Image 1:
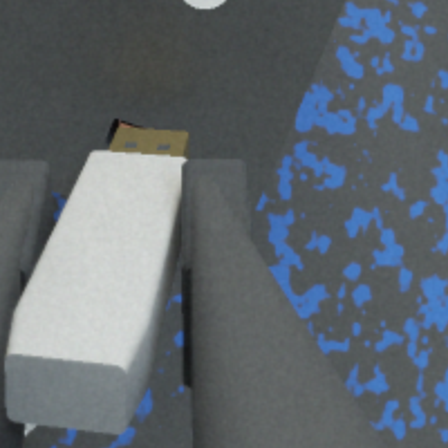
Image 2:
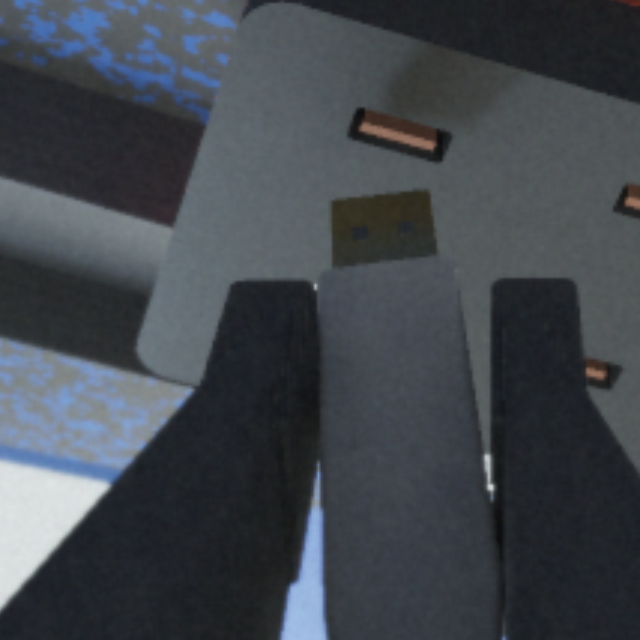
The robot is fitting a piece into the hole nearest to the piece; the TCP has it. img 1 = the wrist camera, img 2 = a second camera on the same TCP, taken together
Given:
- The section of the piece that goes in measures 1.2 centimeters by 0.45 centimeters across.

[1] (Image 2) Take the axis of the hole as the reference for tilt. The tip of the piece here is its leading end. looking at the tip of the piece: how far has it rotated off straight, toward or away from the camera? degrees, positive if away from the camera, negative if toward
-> -3°
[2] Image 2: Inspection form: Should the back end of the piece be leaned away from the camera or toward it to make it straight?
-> The back end should be leaned 3° toward the camera.
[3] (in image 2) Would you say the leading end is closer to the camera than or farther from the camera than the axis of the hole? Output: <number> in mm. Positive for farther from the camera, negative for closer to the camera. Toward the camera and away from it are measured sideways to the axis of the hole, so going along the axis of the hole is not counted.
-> 4.9
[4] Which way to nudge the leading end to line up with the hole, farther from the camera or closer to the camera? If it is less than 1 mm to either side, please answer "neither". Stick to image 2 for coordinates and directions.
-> Closer
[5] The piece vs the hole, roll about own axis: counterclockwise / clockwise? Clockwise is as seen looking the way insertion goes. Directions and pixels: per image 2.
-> Counterclockwise
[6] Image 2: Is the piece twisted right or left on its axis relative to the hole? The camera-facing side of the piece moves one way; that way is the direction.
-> Left
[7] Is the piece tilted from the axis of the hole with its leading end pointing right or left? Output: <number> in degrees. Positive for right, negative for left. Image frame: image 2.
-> -9
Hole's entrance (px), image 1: [143, 141]
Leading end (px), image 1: [153, 141]
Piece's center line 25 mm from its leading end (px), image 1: [121, 233]
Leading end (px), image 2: [380, 206]
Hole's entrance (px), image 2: [399, 135]
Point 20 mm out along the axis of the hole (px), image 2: [387, 257]
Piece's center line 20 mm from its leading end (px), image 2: [392, 351]
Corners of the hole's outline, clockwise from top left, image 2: [357, 106], [454, 133], [441, 164], [345, 137]
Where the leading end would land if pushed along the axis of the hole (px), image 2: [385, 164]
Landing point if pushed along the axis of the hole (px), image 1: [154, 117]
